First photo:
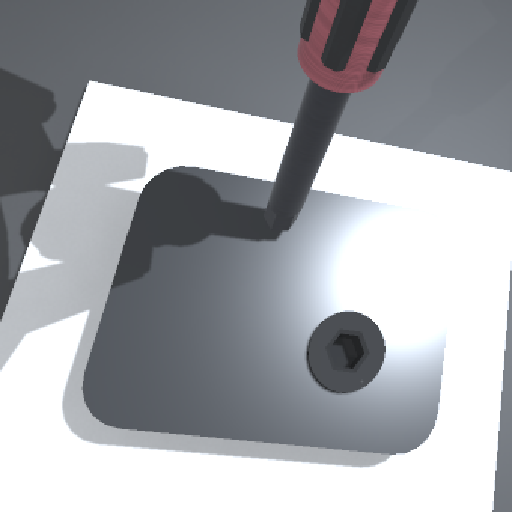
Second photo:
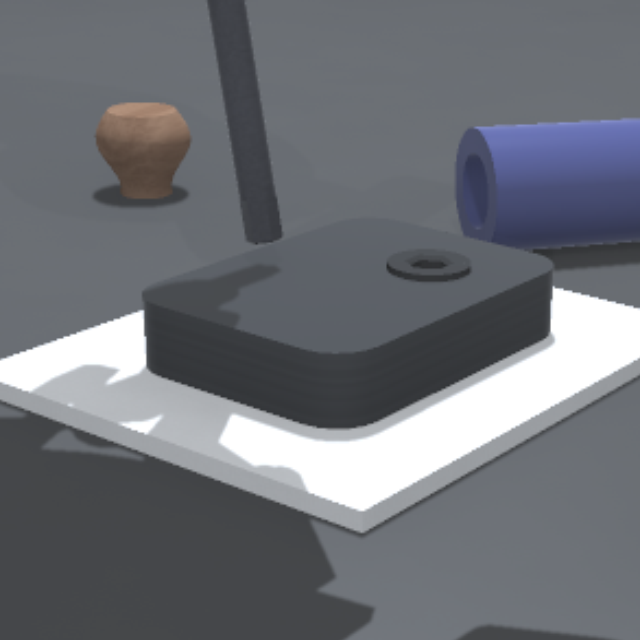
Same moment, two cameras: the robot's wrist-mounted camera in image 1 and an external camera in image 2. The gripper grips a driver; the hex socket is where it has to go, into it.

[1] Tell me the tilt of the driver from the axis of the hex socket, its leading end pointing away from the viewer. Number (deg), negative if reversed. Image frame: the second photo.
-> -7

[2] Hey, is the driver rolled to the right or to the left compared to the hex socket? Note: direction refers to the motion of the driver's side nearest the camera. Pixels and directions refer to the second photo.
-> right

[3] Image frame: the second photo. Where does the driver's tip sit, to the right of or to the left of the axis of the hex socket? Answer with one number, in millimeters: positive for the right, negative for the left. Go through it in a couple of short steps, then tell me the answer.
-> Leading end at [264, 240], hex socket at [429, 261]
Gap along the axis ≈ 4.6 mm
Pushed straight in, it lands at [265, 260]
Its miss has a component of 163.7 px to the left
Scale that way ≈ 4.34 px/mm
Offset = 163.7 / 4.34 = 37.7 mm
So: -37.7

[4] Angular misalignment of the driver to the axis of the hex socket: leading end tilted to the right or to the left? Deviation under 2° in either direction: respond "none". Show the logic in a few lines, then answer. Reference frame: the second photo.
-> Leading end at [264, 240]
30 mm back along its center line: [243, 107]
If it were straight, that would be at [261, 109]
The difference has a component of 18.9 px to the left
At about 4.54 px/mm, that's 18.9 / 4.54 = 4.2 mm
Its rear end leans asin(4.2 / 30) = 8° that way, so its leading end points to the right
So: right
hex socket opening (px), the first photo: [347, 350]
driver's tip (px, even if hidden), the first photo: [280, 217]
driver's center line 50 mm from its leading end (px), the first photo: [317, 119]
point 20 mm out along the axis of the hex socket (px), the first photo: [363, 344]
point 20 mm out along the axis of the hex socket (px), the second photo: [430, 176]
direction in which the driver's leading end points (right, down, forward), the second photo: [0.12, 0.94, 0.33]
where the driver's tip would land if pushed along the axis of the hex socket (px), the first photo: [278, 221]
